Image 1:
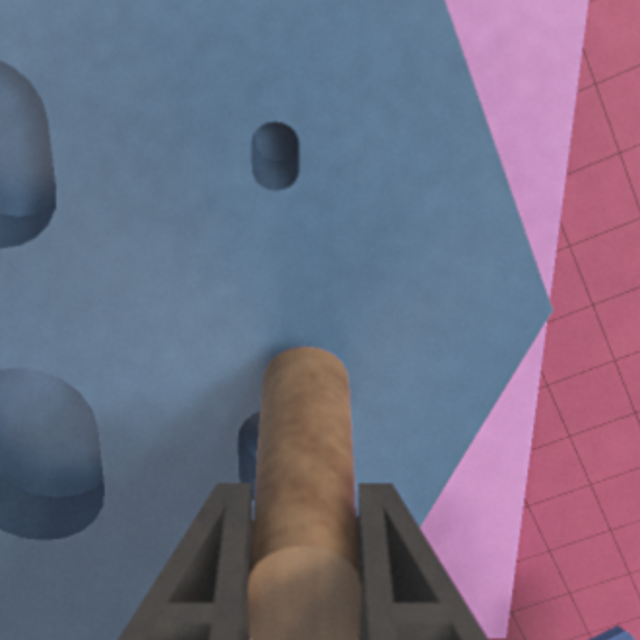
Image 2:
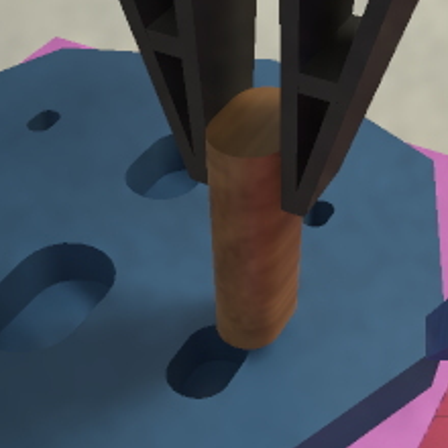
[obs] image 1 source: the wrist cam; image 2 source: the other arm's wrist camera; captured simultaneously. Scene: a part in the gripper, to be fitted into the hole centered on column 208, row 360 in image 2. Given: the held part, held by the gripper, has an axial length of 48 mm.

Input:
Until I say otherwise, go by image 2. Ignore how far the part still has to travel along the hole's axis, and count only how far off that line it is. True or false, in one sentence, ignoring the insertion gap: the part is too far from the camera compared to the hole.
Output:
True, it is too far from the camera.
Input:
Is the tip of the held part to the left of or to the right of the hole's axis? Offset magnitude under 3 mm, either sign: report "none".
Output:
right
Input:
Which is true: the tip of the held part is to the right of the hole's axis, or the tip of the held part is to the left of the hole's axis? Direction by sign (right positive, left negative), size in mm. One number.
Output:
12.0
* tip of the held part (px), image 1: (305, 403)
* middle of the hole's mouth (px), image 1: (279, 459)
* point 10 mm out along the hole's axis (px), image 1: (278, 494)
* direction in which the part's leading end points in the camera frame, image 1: [0.00, -0.47, 0.88]
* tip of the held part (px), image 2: (257, 313)
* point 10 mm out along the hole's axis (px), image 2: (205, 330)
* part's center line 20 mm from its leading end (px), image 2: (257, 246)
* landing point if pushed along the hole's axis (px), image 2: (257, 325)
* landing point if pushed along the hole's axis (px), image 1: (305, 390)
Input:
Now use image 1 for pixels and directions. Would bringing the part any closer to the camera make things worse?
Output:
Yes
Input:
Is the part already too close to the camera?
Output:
Yes
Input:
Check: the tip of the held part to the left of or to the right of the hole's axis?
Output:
right
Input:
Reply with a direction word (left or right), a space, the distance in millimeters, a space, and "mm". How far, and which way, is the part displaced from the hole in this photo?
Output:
right 4.5 mm
